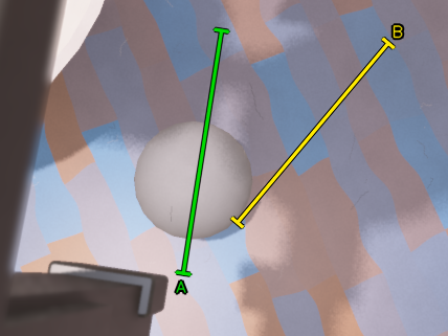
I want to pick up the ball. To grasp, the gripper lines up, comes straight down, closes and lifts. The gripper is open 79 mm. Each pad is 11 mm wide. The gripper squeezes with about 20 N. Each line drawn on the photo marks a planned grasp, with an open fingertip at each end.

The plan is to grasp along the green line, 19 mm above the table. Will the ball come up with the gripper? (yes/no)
yes
